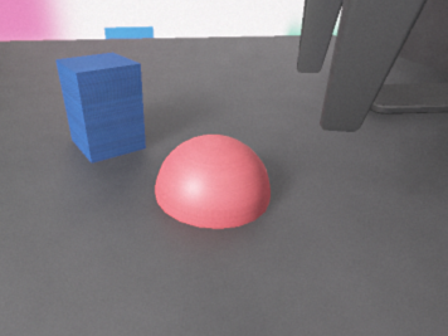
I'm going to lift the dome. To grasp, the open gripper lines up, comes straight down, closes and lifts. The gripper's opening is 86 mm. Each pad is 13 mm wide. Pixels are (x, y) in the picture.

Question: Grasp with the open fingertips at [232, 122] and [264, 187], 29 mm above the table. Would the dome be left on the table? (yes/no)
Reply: yes
